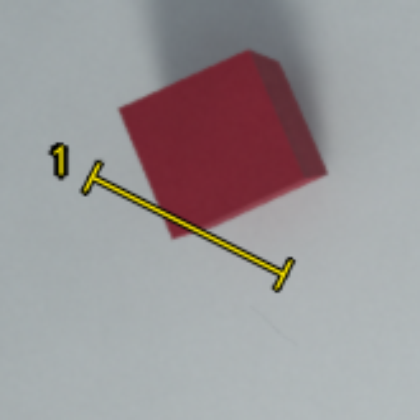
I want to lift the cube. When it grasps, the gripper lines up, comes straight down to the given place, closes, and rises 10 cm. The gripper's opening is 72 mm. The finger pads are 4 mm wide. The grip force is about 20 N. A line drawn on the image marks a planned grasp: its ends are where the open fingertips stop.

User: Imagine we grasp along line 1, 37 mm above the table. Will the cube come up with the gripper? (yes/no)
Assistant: no
